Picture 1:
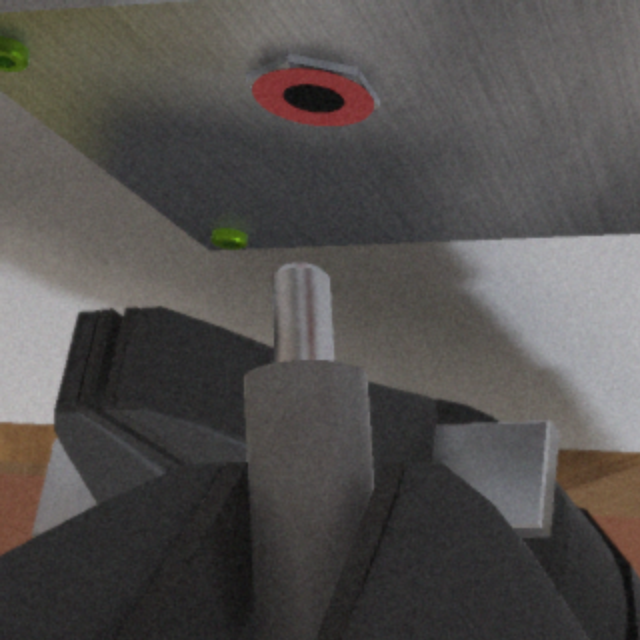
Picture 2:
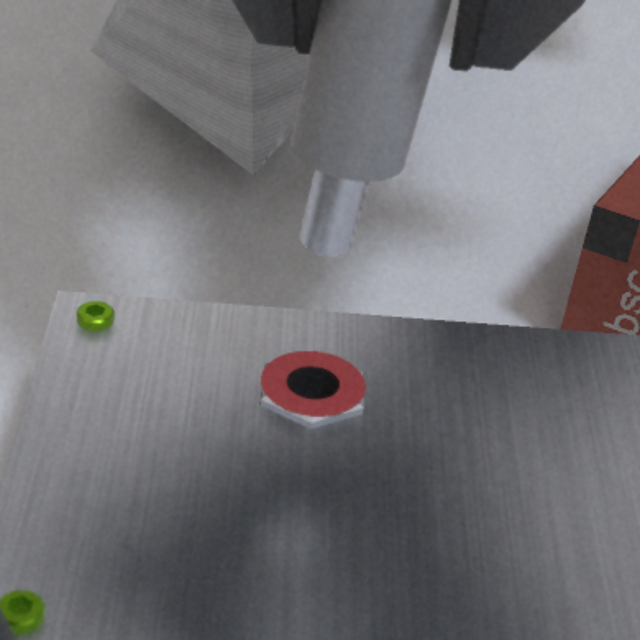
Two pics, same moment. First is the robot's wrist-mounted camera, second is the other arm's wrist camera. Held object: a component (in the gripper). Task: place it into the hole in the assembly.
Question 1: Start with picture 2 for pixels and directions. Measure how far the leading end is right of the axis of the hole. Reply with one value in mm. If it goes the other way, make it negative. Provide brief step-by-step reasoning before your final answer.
Leading end at (323, 247), hole at (313, 382)
Gap along the axis ≈ 17.9 mm
Pushed straight in, it lands at (307, 382)
Its miss has a component of 5.2 px left
Scale that way ≈ 8.96 px/mm
Offset = 5.2 / 8.96 = 0.6 mm
Answer: -0.6
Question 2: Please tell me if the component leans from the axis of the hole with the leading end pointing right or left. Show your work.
Leading end at (323, 247)
20 mm back along its center line: (369, 65)
If it were straight, that would be at (345, 64)
The difference has a component of 24.4 px right
At about 10.8 px/mm, that's 24.4 / 10.8 = 2.3 mm
Its rear end leans asin(2.3 / 20) = 7° that way, so its leading end points left
Answer: Left
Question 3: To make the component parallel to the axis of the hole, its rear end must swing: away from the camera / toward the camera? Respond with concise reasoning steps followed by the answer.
Leading end at (323, 247)
20 mm back along its center line: (369, 65)
If it were straight, that would be at (345, 64)
The difference has a component of 2.5 px away from the camera
At about 4.69 px/mm, that's 2.5 / 4.69 = 0.5 mm
Its rear end leans asin(0.5 / 20) = 1° that way, so its leading end points toward the camera
Answer: Toward
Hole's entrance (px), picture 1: (314, 98)
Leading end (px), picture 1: (300, 270)
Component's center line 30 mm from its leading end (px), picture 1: (317, 574)
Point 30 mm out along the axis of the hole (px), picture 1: (299, 390)
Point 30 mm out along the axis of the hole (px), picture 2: (342, 141)
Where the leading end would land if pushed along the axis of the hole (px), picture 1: (308, 99)
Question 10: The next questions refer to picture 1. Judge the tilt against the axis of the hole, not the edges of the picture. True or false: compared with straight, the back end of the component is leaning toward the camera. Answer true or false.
true
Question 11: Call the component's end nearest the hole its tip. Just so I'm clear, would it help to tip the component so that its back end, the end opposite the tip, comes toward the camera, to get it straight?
No
